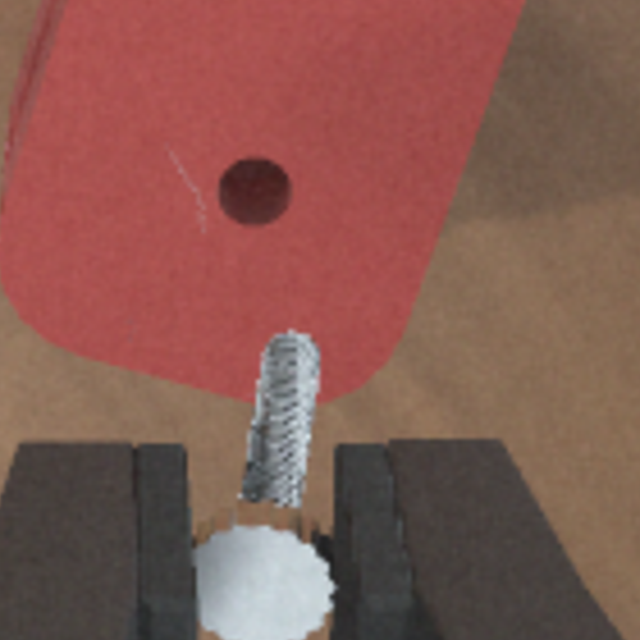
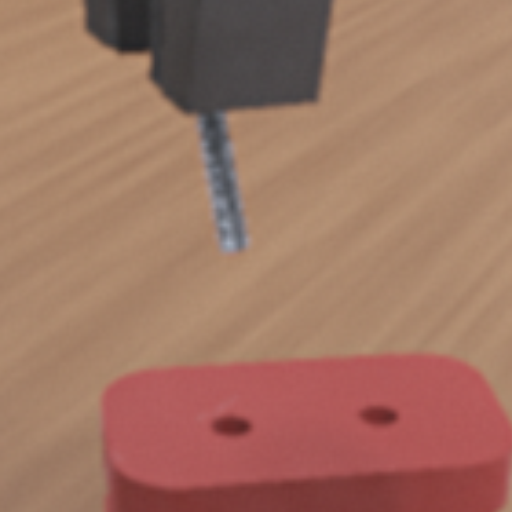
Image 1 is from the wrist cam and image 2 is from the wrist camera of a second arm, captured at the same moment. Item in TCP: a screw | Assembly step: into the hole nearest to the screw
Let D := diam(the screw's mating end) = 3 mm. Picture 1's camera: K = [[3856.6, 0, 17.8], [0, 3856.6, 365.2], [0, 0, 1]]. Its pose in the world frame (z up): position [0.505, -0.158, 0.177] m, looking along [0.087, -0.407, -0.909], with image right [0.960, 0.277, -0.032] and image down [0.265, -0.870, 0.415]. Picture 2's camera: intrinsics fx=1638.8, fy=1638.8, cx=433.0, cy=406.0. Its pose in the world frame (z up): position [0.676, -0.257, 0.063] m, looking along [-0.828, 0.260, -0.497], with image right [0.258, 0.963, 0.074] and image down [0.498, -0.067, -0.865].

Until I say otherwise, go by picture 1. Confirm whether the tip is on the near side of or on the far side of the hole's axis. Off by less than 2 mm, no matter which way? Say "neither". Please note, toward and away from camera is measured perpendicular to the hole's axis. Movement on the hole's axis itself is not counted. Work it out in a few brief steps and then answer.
Picture 1: tip at (292, 354), hole at (254, 192)
Picture 2: tip at (234, 247), hole at (231, 426)
Let g be the gap along the axis, d the offset away from picture 1's camera, and s the offset to the right in picture 1
s ≈ 1.4 mm
In picture 1 it looks 8.4 mm out along the axis: 0.37 g + 0.93 d - 0.01 s = 8.4
In picture 2 it looks 16.8 mm out along the axis: 0.86 g - 0.26 d - 0.44 s = 16.8
Solving: g = 20.5 mm, d = 0.9 mm
Answer: neither
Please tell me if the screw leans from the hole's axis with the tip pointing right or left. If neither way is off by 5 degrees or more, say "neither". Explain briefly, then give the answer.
Tip at (292, 354)
20 mm back along its center line: (258, 583)
If it were straight, that would be at (306, 531)
The difference has a component of 51.5 px left
At about 21.5 px/mm, that's 51.5 / 21.5 = 2.4 mm
Its tail end leans asin(2.4 / 20) = 7° that way, so its tip points right
Answer: right
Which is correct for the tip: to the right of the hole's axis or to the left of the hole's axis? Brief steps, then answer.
Tip at (292, 354), hole at (254, 192)
Gap along the axis ≈ 20.5 mm
Pushed straight in, it lands at (280, 202)
Its miss has a component of 25.1 px right
Scale that way ≈ 17.92 px/mm
Offset = 25.1 / 17.92 = 1.4 mm
Answer: right
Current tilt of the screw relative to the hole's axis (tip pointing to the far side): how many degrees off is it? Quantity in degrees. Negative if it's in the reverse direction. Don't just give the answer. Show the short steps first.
Tip at (292, 354)
20 mm back along its center line: (258, 583)
If it were straight, that would be at (306, 531)
The difference has a component of 51.8 px to the far side
At about 19.07 px/mm, that's 51.8 / 19.07 = 2.7 mm
Its tail end leans asin(2.7 / 20) = 8° that way, so its tip points to the near side
Answer: -8
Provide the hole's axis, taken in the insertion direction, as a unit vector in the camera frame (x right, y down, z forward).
[0.03, -0.42, 0.91]
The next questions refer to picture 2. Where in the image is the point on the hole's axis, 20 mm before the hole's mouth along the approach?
(234, 245)
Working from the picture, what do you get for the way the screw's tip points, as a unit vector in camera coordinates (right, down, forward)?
[0.11, 0.87, 0.48]
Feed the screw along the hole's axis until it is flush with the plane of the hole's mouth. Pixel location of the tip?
(231, 434)
